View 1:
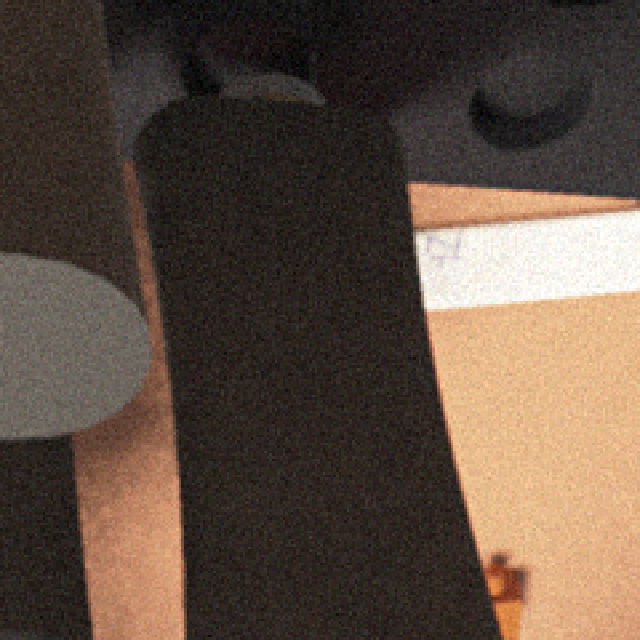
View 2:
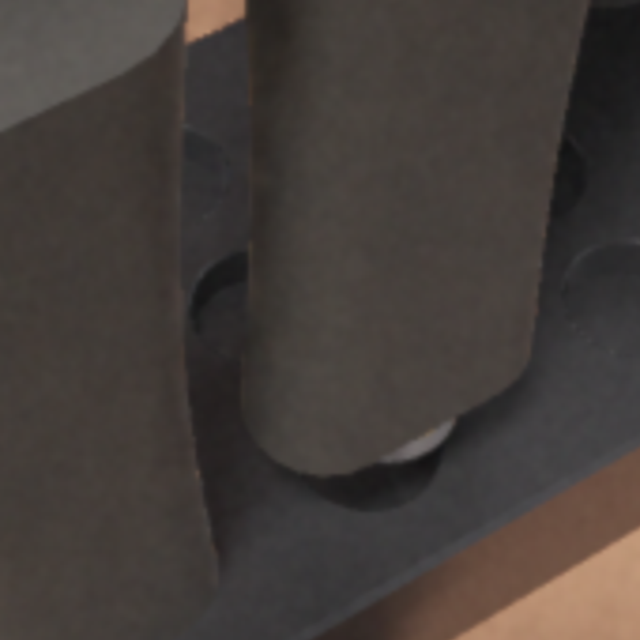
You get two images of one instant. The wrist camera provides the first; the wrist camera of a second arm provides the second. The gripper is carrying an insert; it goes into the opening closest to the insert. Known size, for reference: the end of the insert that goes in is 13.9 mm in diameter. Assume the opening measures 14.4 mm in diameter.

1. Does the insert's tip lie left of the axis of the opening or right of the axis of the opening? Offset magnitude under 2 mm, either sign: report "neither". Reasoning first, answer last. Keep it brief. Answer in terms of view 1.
Tip at (265, 125), opening at (248, 76)
Gap along the axis ≈ 7.1 mm
Pushed straight in, it lands at (259, 79)
Its miss has a component of 10.0 px right
Scale that way ≈ 9.13 px/mm
Offset = 10.0 / 9.13 = 1.1 mm
=> neither
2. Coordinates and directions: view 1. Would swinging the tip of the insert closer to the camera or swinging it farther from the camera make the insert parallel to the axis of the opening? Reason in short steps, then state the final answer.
Tip at (265, 125)
50 mm back along its center line: (323, 509)
If it were straight, that would be at (318, 520)
The difference has a component of 10.5 px closer to the camera
At about 5.91 px/mm, that's 10.5 / 5.91 = 1.8 mm
Its rear end leans asin(1.8 / 50) = 2° that way, so its tip points farther from the camera
=> closer
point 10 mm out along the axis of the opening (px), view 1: (257, 141)
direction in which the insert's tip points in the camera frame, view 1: [-0.12, -0.85, 0.51]
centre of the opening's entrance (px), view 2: (367, 445)
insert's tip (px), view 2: (384, 402)
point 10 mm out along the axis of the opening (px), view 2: (374, 390)
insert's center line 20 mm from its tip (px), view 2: (397, 268)
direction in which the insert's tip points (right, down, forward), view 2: [0.02, 0.45, 0.89]
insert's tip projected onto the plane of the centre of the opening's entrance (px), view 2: (379, 441)
